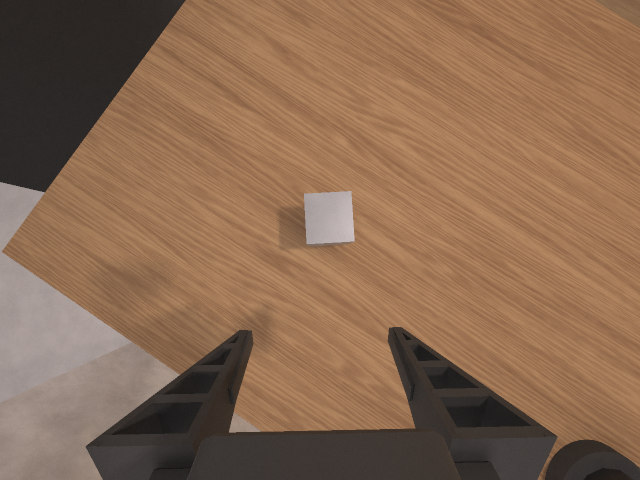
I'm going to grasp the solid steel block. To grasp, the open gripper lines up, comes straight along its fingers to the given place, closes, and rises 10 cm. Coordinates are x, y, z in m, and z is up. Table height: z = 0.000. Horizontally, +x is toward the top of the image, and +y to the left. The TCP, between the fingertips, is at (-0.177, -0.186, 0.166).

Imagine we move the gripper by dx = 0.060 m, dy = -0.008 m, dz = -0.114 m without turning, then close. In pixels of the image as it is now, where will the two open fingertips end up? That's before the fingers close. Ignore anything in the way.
(295, 227) and (363, 226)

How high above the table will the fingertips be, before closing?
0.052 m

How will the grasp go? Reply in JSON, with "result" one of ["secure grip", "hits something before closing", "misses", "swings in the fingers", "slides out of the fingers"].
{"result": "secure grip"}

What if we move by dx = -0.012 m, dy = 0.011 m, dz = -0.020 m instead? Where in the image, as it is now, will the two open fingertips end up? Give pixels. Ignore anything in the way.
(241, 348) and (357, 346)

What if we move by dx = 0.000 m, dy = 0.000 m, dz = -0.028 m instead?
(265, 320) and (374, 318)
